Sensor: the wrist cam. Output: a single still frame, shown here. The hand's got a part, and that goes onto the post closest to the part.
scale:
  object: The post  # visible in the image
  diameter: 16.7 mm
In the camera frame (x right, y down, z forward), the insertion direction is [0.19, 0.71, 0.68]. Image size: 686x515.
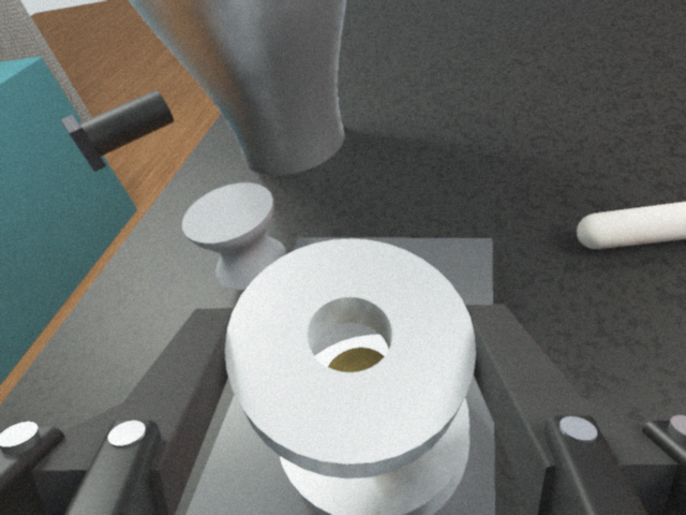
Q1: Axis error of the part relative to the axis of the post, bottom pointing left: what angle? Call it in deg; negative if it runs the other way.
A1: +8
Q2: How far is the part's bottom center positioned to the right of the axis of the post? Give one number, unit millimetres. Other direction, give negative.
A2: -0.3
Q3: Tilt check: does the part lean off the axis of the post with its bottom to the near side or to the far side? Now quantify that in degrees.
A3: 10° to the far side
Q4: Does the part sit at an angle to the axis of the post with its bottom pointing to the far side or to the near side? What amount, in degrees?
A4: 10° to the far side
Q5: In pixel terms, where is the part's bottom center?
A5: (350, 356)
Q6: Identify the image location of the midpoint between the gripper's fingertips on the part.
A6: (349, 327)
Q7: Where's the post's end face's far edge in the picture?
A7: (349, 349)
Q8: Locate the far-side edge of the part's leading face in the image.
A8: (325, 269)
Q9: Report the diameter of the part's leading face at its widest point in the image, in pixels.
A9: 229
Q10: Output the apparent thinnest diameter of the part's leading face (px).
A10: 211
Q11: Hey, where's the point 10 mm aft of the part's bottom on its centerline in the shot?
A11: (349, 335)
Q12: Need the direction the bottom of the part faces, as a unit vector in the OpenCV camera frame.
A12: [0.02, 0.62, 0.78]
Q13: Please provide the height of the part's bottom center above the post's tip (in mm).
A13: 7.4
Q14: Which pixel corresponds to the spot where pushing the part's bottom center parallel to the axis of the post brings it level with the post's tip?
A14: (355, 374)
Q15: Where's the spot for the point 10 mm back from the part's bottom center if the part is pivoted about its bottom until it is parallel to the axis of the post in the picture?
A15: (341, 330)
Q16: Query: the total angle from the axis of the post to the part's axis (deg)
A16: 12
